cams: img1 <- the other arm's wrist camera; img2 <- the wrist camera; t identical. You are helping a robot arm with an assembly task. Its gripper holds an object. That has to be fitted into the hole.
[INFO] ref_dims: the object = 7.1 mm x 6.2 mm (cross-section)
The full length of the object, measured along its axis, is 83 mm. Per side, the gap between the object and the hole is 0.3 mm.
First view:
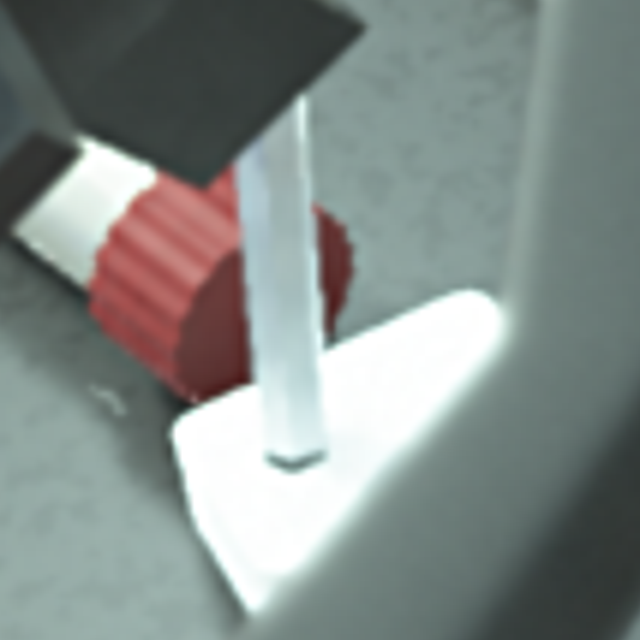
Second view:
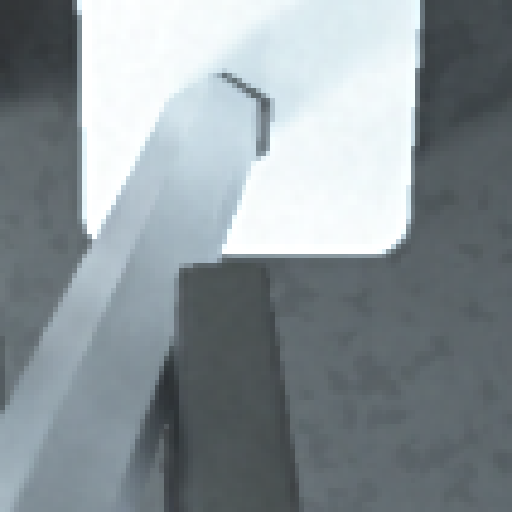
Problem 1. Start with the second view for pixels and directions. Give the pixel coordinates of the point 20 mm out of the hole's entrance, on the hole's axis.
(220, 245)

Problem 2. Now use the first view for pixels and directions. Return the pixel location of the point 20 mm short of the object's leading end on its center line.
(282, 283)

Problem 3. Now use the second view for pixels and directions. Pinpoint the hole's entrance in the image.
(222, 125)

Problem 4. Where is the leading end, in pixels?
(213, 123)

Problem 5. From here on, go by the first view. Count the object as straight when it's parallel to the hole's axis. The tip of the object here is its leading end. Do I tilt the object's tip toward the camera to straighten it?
No.

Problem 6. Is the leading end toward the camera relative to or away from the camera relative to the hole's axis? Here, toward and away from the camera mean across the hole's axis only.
away

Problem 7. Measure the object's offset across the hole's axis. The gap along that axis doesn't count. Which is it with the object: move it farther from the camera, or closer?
Move it closer to the camera, 1 mm.

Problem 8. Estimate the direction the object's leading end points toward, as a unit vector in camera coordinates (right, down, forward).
[-0.04, 0.84, 0.55]

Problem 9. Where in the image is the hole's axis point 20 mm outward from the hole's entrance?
(269, 313)

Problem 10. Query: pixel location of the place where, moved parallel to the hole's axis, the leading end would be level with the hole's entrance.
(296, 442)

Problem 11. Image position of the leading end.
(295, 438)

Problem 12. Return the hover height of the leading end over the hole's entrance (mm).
1 mm

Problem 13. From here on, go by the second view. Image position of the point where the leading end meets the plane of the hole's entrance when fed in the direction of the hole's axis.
(213, 120)

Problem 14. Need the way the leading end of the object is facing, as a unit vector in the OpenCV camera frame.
[0.16, -0.40, 0.90]

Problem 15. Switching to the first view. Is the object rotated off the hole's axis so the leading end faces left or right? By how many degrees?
left, 4.6 deg

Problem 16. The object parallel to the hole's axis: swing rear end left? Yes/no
yes

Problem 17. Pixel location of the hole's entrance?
(295, 448)

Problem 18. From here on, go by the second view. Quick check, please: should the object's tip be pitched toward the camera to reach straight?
Yes

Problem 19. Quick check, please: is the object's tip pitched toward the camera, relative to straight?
No
